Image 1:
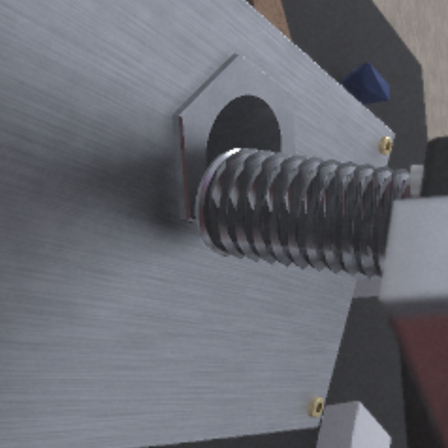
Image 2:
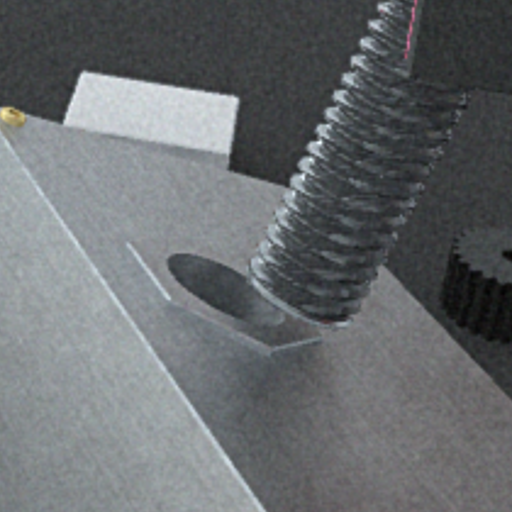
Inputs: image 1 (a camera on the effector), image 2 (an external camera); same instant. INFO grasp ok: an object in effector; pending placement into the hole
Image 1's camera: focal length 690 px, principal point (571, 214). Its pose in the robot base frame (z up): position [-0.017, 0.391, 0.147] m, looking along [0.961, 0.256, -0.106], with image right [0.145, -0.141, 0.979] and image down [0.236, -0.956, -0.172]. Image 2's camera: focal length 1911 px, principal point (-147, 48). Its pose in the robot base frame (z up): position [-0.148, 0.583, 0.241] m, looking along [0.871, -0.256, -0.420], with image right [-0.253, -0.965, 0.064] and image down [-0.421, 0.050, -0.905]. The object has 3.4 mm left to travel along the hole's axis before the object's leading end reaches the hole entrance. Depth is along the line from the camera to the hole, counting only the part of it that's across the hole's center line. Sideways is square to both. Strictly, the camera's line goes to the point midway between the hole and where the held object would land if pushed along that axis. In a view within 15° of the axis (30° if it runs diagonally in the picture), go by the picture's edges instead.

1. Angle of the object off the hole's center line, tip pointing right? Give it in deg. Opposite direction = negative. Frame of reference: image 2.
1
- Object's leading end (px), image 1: (231, 201)
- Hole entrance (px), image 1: (246, 151)
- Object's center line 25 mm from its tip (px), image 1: (361, 221)
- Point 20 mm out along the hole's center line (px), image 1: (343, 166)
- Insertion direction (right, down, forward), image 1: [-0.97, -0.15, 0.18]
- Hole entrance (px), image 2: (225, 288)
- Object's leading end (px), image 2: (297, 298)
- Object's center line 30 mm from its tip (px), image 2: (378, 142)
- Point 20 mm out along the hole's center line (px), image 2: (279, 186)
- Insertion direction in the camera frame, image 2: [-0.38, 0.87, 0.31]
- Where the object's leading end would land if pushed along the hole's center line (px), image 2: (287, 315)
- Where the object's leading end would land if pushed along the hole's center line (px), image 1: (214, 198)
